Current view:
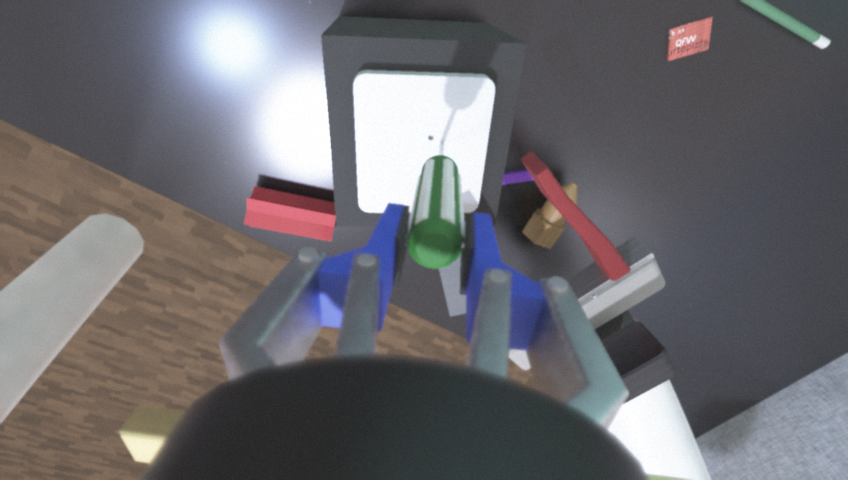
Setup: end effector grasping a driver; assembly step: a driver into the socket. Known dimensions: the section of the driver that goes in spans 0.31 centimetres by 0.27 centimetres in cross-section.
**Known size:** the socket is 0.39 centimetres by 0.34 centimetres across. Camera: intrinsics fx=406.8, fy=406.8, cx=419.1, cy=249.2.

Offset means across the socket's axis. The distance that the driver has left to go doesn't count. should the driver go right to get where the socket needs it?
no
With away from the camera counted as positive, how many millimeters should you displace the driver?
-5.0 mm
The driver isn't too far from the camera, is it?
Yes, it is.
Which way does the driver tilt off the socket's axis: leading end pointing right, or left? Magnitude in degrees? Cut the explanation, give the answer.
5.9° right
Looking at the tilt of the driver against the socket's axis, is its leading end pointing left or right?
Right
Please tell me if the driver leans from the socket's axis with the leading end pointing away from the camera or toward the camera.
Away
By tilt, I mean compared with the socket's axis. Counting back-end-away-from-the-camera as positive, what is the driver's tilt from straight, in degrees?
-7.4 degrees
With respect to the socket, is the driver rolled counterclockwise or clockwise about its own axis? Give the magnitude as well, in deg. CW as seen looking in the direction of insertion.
Can't tell exactly from this view: probably between 21.0° clockwise and 26.0° counterclockwise. A closer look or another angle would help.
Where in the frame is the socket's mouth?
[431, 137]
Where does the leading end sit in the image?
[442, 142]
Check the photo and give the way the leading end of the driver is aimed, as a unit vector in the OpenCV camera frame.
[0.07, -0.49, 0.87]
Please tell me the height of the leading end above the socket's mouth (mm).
0.3
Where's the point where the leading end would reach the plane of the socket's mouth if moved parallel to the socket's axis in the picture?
[441, 142]
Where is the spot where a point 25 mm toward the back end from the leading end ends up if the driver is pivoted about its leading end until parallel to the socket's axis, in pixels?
[447, 158]
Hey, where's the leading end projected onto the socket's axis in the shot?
[431, 137]
